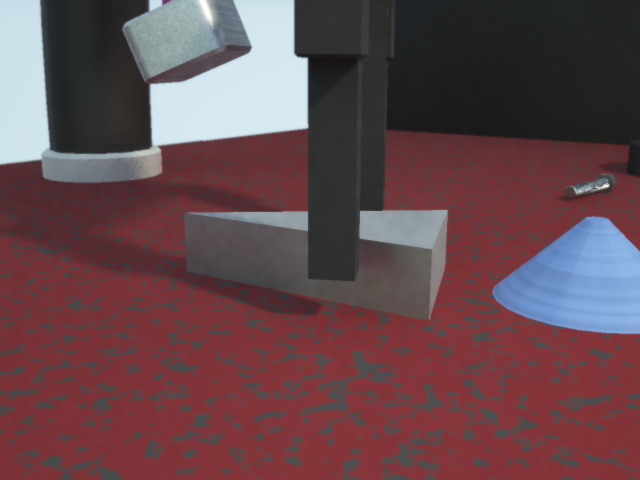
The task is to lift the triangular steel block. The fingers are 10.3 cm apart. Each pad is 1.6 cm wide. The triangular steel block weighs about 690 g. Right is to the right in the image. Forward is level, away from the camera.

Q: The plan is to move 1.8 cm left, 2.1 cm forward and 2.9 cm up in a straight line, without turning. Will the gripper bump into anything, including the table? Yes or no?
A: No
